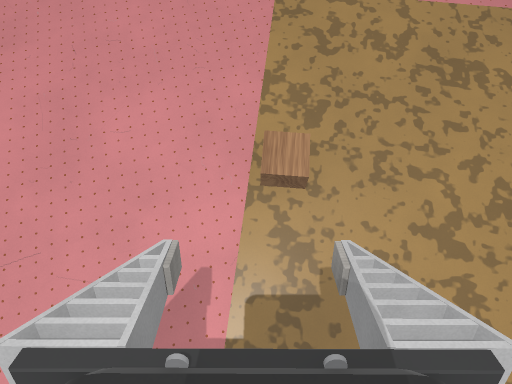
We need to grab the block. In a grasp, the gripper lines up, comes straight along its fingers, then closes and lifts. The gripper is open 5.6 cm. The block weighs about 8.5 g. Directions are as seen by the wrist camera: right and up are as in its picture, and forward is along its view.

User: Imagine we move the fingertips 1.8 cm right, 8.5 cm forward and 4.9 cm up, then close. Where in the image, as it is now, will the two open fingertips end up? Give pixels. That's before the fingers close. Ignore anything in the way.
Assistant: (239, 150) and (329, 150)

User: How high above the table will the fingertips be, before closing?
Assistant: 0.9 cm

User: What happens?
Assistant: It's held firmly, and lifts cleanly.
